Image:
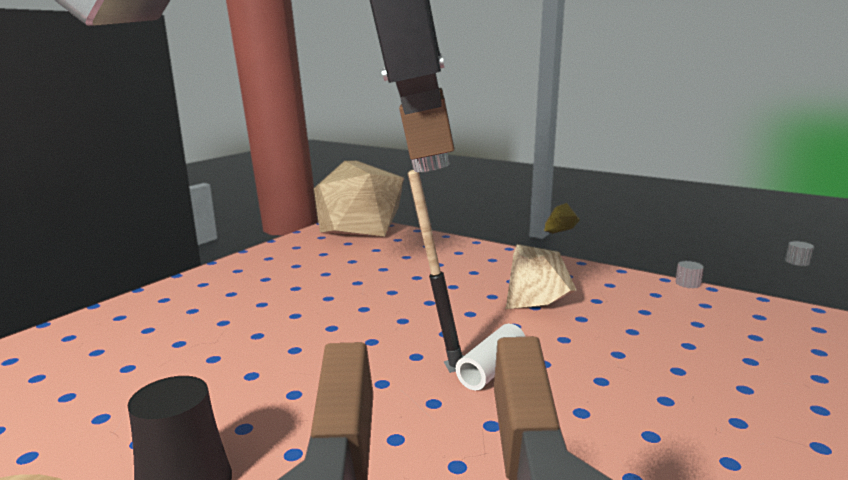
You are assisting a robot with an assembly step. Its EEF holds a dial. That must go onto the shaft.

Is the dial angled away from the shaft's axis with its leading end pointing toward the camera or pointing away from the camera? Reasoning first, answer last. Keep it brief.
If it were straight, the dial would be seen about 75° from end-on
It's seen about 81° from end-on
Its back end leans 81 - 75 = 6° away from the camera, so its leading end points toward the camera
So: Toward

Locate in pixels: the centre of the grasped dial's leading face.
[431, 167]

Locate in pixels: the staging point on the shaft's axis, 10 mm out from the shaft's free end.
[408, 150]

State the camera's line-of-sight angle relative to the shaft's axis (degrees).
75°

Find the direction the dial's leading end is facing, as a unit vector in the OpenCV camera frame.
[0.20, 0.94, 0.27]

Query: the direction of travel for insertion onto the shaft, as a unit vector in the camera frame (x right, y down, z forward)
[0.21, 0.91, 0.37]

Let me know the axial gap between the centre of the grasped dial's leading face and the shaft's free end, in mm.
1.4 mm

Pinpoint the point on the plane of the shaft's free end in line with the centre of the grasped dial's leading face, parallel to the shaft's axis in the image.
[432, 170]

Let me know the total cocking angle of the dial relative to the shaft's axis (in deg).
6°
